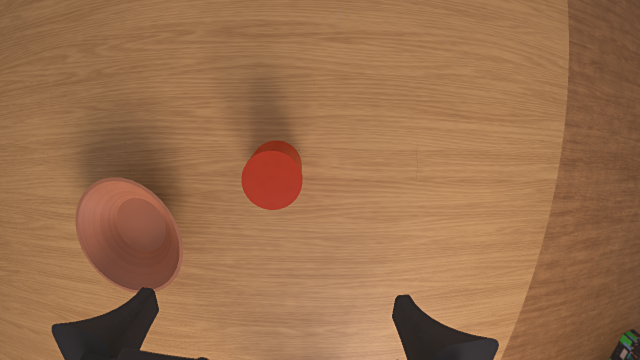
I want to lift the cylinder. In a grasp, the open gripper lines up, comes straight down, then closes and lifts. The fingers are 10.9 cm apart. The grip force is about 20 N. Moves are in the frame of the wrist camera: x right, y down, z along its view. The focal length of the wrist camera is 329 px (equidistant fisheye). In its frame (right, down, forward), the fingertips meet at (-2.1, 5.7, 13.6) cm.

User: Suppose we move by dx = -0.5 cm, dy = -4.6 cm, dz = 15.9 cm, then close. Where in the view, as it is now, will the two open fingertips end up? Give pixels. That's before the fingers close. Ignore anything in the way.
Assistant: (231, 190) and (351, 193)

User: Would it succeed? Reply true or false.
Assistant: false

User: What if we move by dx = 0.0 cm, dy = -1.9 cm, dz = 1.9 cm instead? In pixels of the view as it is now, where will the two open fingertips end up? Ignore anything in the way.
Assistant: (170, 251) and (387, 257)

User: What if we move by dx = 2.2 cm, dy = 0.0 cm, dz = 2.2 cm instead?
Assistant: (215, 289) and (424, 289)

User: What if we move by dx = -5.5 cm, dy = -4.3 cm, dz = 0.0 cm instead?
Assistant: (64, 205) and (270, 215)

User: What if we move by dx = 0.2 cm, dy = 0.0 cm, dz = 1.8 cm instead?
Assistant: (176, 289) and (390, 294)
